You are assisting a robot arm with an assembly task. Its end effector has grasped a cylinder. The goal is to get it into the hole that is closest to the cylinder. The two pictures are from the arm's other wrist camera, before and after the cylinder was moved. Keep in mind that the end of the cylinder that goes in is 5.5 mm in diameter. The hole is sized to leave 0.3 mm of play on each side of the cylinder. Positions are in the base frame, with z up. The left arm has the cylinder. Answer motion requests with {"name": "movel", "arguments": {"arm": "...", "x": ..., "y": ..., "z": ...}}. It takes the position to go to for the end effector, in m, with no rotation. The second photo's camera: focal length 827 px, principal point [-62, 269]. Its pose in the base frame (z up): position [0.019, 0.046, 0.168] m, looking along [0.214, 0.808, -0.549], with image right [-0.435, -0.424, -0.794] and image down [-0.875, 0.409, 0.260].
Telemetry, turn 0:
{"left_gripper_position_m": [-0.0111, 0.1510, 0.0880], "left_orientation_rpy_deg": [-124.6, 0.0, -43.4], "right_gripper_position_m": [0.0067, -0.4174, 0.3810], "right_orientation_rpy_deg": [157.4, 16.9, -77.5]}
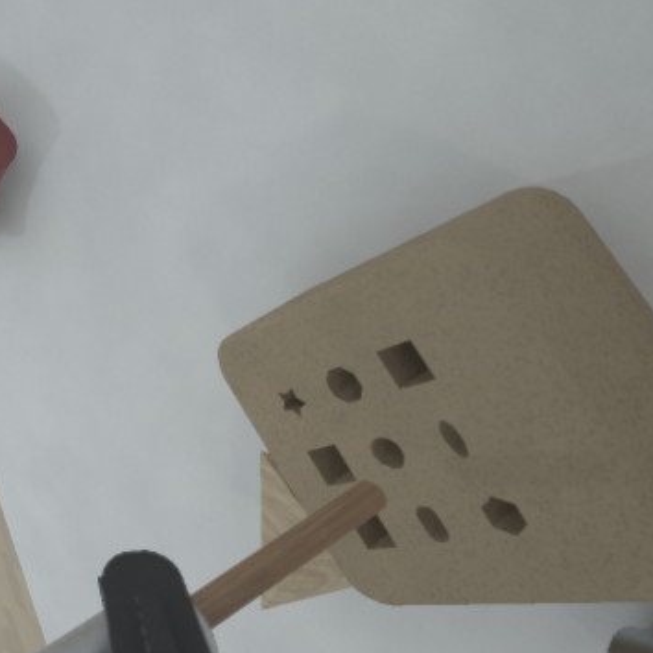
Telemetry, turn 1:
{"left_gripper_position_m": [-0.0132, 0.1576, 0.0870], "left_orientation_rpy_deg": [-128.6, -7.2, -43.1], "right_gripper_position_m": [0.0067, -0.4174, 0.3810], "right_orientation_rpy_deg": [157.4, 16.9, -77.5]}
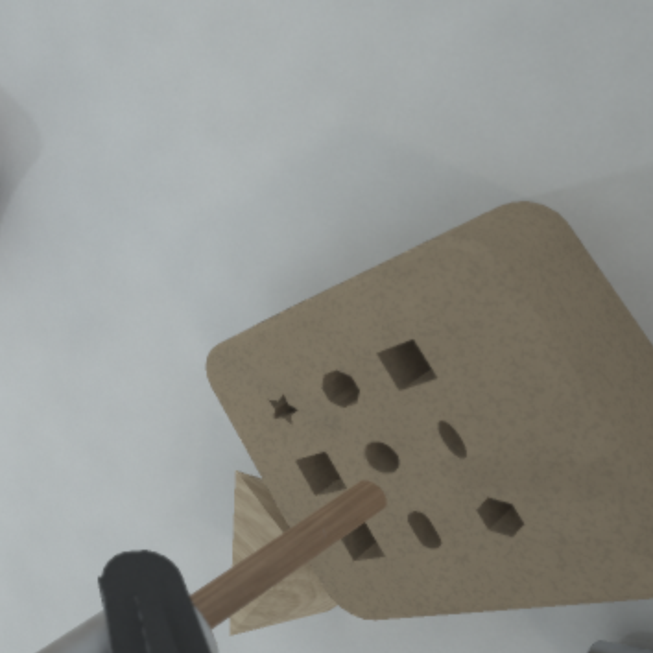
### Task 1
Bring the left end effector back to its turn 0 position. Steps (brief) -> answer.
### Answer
Now at [-0.0132, 0.1576, 0.0870]
Move by [0.0021, -0.0066, 0.0010]
x: -0.0132 + 0.0021 = -0.0111
y: 0.1576 - 0.0066 = 0.1510
z: 0.0870 + 0.0010 = 0.0880
=> {"name": "movel", "arguments": {"arm": "left", "x": -0.0111, "y": 0.1510, "z": 0.0880}}
